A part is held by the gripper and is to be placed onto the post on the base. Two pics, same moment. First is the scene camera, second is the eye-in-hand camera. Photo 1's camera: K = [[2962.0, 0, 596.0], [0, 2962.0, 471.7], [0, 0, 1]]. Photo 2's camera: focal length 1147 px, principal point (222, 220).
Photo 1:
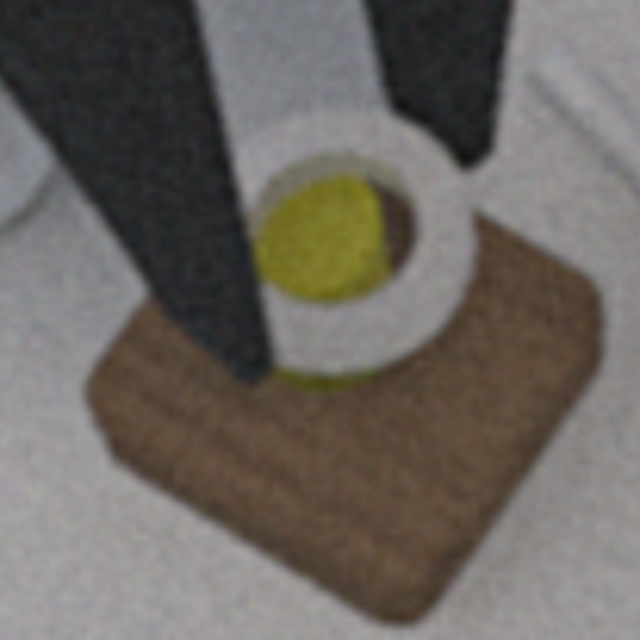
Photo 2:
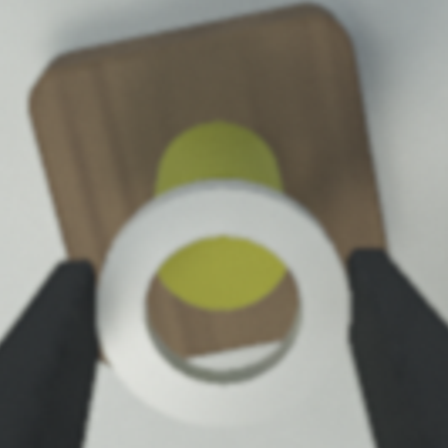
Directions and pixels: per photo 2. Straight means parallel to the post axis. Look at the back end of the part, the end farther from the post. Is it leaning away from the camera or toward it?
Toward it
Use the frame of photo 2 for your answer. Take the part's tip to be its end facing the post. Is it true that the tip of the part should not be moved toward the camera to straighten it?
No
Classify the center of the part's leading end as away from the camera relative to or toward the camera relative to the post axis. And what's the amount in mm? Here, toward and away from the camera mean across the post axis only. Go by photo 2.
Away, 5.4 mm
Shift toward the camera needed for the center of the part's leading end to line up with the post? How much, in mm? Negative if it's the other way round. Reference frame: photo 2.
5.4
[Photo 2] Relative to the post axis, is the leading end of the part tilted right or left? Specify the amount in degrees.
Left, 0.1°
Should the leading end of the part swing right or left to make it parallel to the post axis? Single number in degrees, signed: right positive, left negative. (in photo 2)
0.1
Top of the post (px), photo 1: (301, 225)
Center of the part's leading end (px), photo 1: (339, 250)
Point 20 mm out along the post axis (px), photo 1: (279, 130)
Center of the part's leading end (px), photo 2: (222, 297)
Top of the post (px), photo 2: (220, 243)
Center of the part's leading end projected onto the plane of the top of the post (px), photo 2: (222, 290)
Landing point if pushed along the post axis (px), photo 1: (341, 259)
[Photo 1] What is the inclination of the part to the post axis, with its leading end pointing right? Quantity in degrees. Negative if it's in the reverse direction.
2.1
